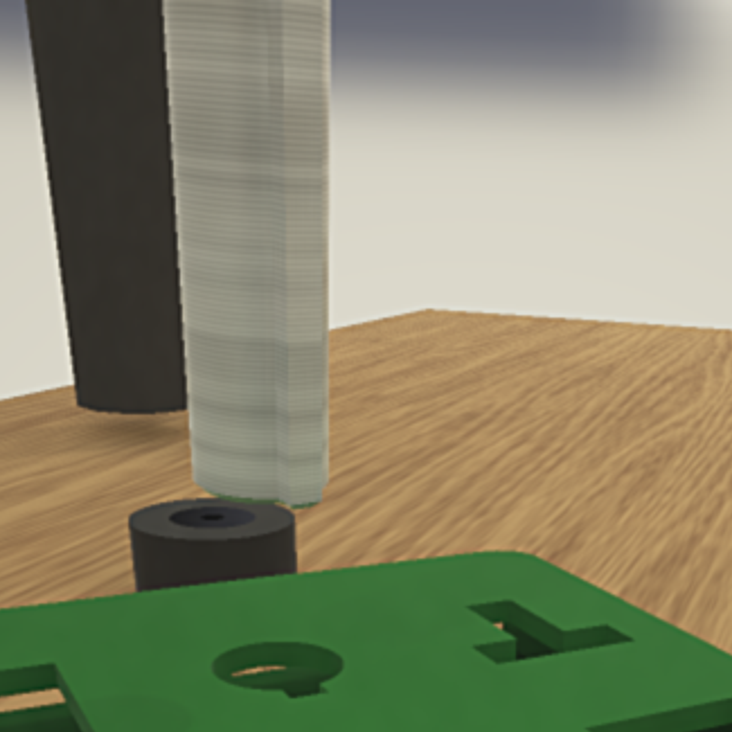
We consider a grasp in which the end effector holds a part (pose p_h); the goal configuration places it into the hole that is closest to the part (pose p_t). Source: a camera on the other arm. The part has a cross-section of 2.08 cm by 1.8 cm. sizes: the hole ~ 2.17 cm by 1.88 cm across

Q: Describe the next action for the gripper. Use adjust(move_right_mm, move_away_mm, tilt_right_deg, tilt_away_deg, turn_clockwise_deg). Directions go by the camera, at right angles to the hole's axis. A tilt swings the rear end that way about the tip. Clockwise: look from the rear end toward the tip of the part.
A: adjust(1.0, -2.7, -1, 4, 9)

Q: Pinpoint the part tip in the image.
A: [261, 485]

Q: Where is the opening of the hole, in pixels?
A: [278, 664]

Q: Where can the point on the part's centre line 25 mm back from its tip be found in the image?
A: [255, 281]

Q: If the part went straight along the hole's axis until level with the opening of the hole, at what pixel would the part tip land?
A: [270, 658]
